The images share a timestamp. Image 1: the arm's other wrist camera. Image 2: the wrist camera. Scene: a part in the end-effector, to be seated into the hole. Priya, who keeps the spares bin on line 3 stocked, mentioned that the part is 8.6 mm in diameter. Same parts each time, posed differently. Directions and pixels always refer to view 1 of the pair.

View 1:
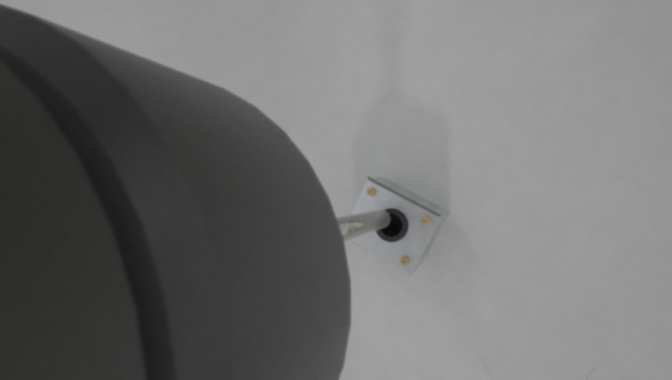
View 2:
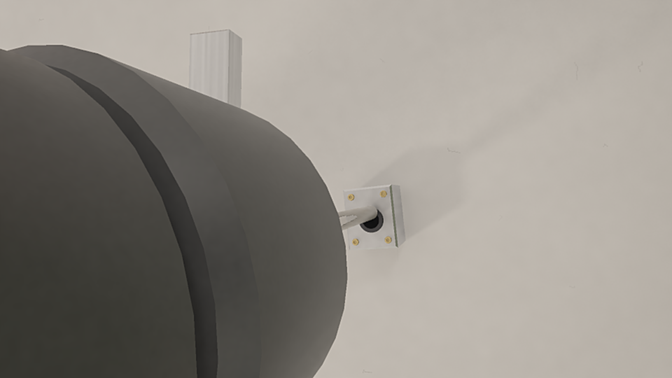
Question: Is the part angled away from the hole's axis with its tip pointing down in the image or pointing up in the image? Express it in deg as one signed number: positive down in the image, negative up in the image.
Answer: +0.4

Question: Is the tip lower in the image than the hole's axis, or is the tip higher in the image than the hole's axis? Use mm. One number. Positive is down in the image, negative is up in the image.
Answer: -3.1
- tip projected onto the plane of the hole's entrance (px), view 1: [382, 218]
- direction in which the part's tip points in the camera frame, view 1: [0.30, 0.00, 0.96]
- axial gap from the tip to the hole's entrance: 1.8 mm

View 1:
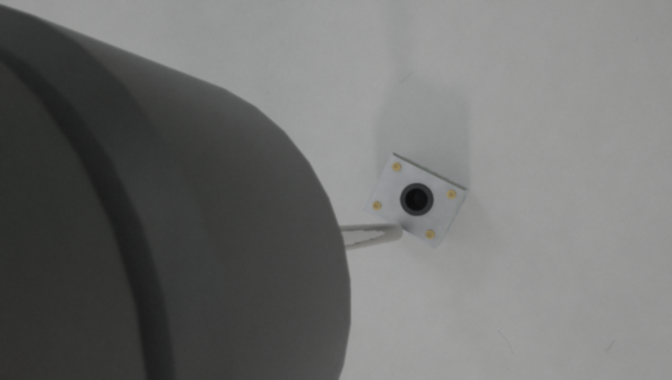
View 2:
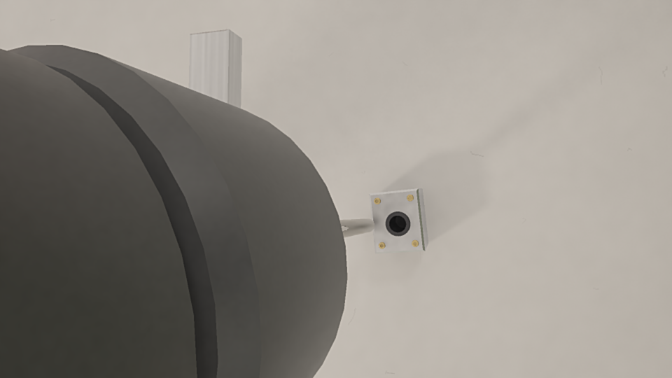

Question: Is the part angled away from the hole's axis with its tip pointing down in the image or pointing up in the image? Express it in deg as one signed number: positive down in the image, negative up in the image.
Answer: +3.1

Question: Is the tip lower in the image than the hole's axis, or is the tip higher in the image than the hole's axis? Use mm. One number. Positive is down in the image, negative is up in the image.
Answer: +14.9
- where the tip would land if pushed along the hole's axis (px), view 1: [397, 230]
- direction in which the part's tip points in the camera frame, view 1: [0.34, 0.05, 0.94]

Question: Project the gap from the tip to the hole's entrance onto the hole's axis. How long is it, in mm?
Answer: Hard to tell at this size: probably 0 to 24 mm. A closer look would settle it.

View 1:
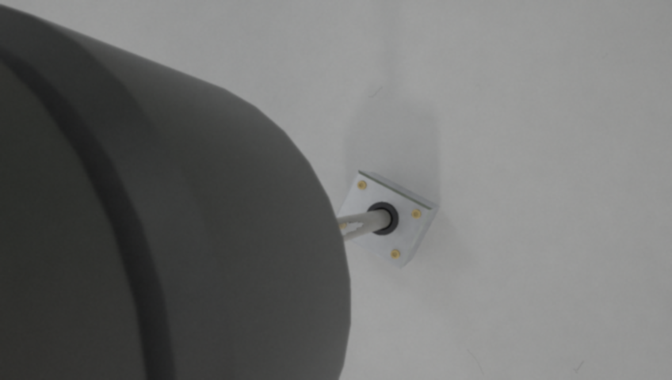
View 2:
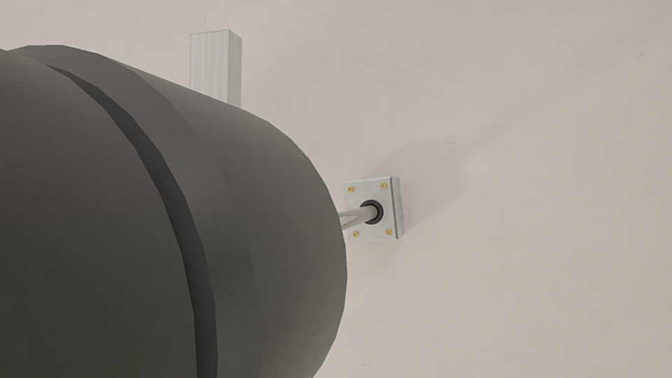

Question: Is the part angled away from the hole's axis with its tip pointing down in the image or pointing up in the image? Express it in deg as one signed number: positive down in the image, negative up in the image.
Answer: 0.0

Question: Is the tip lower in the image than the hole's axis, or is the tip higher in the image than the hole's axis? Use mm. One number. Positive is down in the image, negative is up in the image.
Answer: 0.0
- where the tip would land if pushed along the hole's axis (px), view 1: [381, 218]
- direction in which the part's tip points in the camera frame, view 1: [0.30, 0.00, 0.96]
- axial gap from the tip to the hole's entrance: 0.2 mm

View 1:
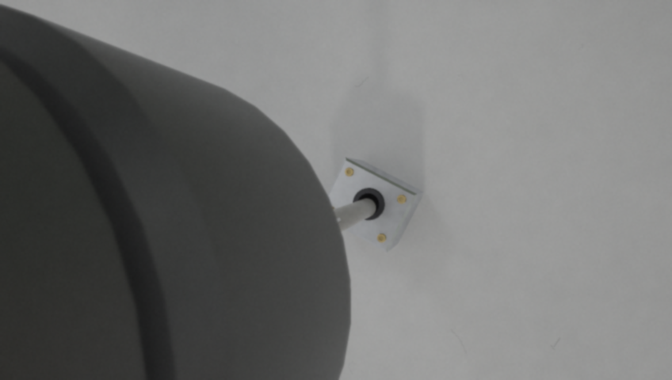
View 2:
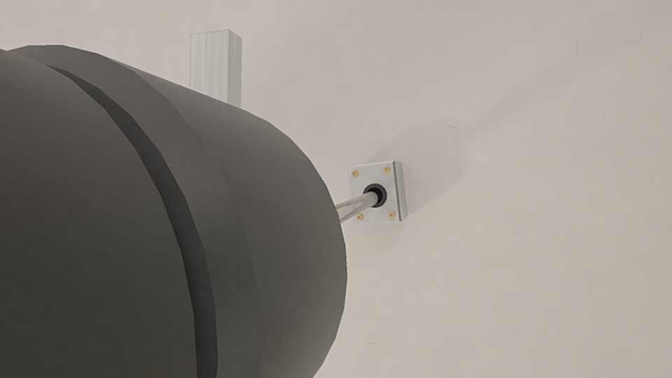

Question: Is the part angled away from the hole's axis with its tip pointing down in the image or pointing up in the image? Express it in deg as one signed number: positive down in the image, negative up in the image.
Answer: -1.3

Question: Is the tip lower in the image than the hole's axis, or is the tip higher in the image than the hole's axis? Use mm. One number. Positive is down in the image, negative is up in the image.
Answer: +1.4
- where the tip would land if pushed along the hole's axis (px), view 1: [369, 207]
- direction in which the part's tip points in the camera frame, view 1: [0.24, -0.04, 0.97]
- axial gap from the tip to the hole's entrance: 7.5 mm
